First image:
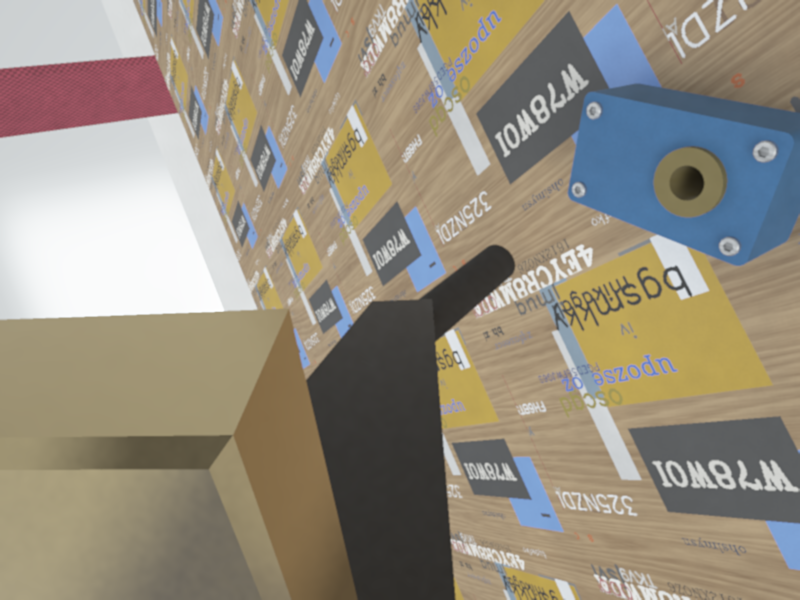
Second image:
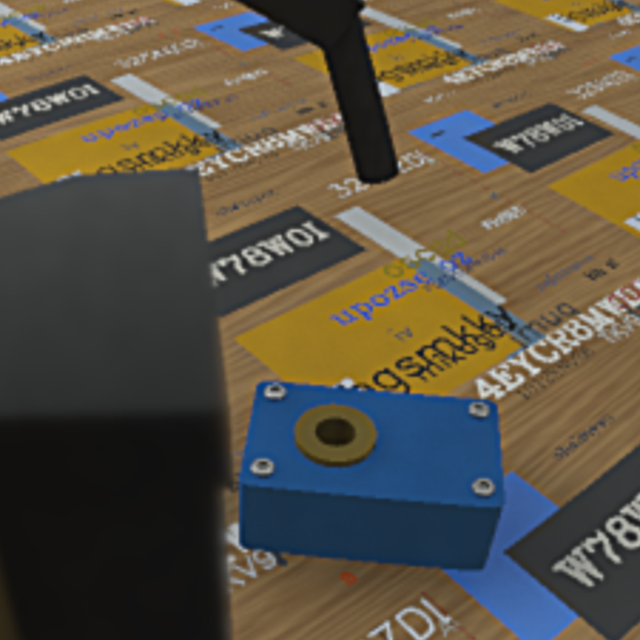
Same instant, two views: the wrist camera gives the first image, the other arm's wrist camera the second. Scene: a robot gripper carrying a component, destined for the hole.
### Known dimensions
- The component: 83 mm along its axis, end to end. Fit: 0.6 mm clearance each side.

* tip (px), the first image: (498, 261)
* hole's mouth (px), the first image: (686, 183)
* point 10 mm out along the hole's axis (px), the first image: (666, 190)
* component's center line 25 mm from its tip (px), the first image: (440, 309)
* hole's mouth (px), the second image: (335, 432)
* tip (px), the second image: (378, 174)
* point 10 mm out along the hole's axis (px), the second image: (338, 403)
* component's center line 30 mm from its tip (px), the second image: (344, 46)
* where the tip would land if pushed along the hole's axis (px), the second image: (355, 415)
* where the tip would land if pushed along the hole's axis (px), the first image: (665, 199)
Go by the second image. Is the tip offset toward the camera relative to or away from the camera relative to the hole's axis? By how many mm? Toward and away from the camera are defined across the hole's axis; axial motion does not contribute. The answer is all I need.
away, 7 mm
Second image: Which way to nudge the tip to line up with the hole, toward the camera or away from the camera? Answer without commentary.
toward
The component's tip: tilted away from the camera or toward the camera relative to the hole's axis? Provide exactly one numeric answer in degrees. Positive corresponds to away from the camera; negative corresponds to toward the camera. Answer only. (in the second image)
-2
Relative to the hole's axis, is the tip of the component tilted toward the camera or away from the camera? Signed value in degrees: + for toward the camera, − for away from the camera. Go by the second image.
2
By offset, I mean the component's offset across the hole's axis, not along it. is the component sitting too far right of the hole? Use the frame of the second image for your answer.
yes
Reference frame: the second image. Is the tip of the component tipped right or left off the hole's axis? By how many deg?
right, 17°
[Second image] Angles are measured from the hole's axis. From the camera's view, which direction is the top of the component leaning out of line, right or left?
Left
